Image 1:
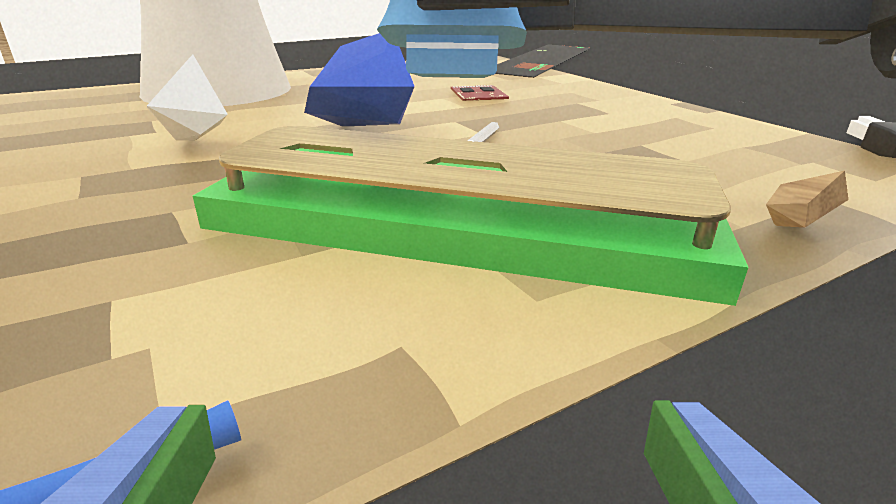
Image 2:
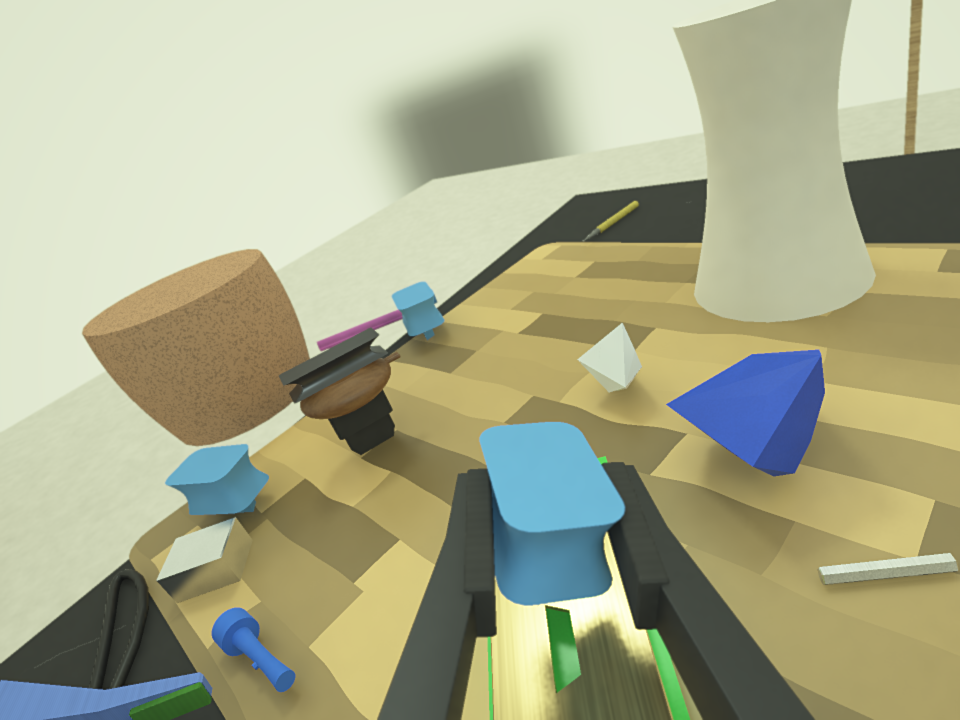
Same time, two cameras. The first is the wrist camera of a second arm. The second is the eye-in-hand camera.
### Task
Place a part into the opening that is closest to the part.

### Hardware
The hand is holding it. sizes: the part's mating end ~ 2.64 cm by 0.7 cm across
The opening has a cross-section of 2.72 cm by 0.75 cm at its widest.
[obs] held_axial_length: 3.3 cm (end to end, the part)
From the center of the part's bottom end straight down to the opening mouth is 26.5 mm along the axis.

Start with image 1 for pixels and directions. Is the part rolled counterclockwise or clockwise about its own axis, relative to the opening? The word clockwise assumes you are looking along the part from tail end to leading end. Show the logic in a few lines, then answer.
Across its leading end, its midline runs from (411, 75) to (493, 76)
Matched to the opening, that would run from (413, 76) to (492, 75)
So it's rolled about 9° counterclockwise
Answer: counterclockwise

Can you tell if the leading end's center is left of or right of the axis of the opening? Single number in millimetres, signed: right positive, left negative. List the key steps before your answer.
Leading end at (452, 75), opening at (467, 163)
Gap along the axis ≈ 26.5 mm
Pushed straight in, it lands at (450, 161)
Its miss has a component of 16.4 px left
Scale that way ≈ 3.14 px/mm
Offset = 16.4 / 3.14 = 5.2 mm
Answer: -5.2

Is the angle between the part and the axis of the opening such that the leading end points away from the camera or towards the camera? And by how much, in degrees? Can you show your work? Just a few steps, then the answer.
If it were straight, the part would be seen about 80° from end-on
It's seen about 99° from end-on
Its tail end leans 99 - 80 = 19° away from the camera, so its leading end points towards the camera
Answer: towards, 19°

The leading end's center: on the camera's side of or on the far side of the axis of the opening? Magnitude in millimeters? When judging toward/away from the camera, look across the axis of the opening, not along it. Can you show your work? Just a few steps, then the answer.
Image 1: leading end at (452, 75), opening at (467, 163)
Image 2: leading end at (537, 566), opening at (562, 643)
Let g be the gap along the axis, d the offset away from image 1's camera, and s the offset to the right in image 1
s ≈ -5.2 mm
In image 1 it looks 25.6 mm out along the axis: 0.94 g + 0.33 d + 0.01 s = 25.6
In image 2 it looks 1.7 mm across the axis (right is positive): 1.0 d + 0.01 s = 1.7
Solving: g = 26.7 mm, d = 1.8 mm
Answer: far side, 1.8 mm
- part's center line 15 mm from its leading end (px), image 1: (453, 22)
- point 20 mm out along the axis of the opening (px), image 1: (469, 99)
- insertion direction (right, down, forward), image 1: [-0.01, 0.88, 0.48]
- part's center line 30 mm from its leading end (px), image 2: (545, 477)
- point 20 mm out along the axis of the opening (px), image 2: (544, 599)
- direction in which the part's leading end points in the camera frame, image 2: [-0.02, 0.90, 0.43]
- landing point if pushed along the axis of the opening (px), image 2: (561, 625)
